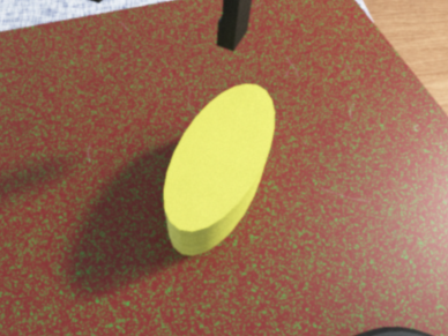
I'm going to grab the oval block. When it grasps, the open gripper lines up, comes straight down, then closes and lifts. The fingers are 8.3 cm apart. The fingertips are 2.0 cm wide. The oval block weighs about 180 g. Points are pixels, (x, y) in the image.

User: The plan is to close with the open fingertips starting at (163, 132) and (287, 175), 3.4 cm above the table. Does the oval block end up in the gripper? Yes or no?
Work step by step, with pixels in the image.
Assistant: Way in: clear.
The fingers overlap it by 0.7 cm from their tips.
Width at the pads: 5.1 cm
Once gripped, the pads press on it head-on.
Weight: about 180 g
Center of mass: (220, 167), 0.2 cm horizontally from the middle of where it's gripped
The pads can hold that.
Answer: Yes
